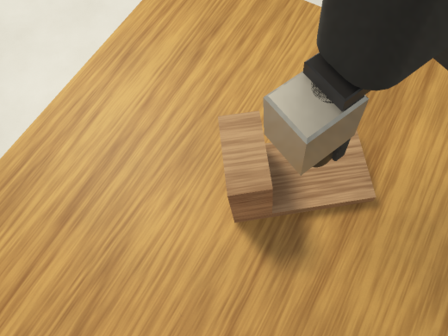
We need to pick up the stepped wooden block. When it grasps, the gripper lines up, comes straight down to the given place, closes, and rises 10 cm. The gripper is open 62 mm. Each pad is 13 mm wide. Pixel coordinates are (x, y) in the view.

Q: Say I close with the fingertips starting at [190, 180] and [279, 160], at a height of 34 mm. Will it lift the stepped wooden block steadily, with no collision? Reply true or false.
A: true
